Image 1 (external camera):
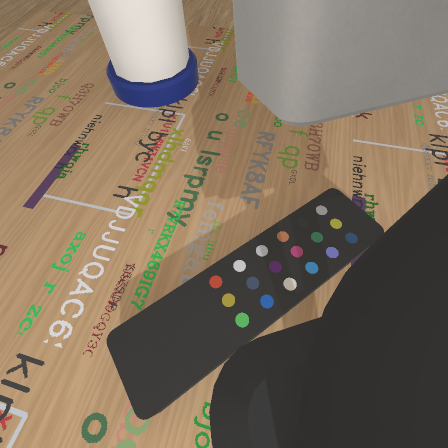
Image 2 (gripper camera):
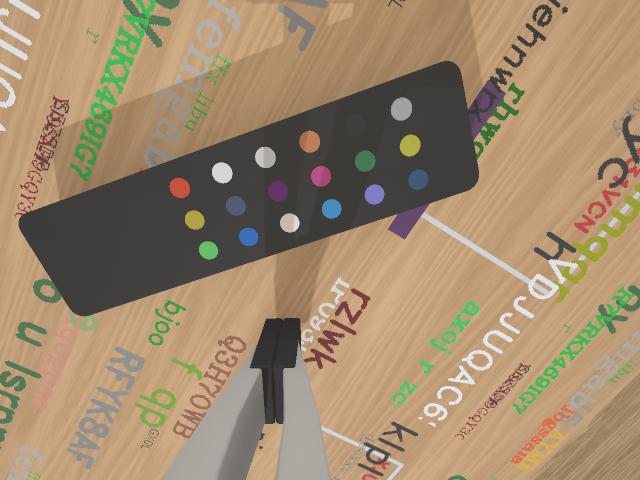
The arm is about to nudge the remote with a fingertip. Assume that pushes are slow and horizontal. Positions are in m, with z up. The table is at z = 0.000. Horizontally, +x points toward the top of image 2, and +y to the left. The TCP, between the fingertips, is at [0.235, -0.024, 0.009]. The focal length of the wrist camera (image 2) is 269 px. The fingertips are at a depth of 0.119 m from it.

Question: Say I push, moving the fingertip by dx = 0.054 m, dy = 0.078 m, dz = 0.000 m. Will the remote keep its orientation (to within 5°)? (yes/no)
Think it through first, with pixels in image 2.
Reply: The push goes from [284, 341] to [78, 223].
In image 2, it goes mostly left.
The center of mass is at [252, 199].
The push's line passes below the center of mass.
Pushing left, below the center of mass, turns it clockwise.
Answer: no
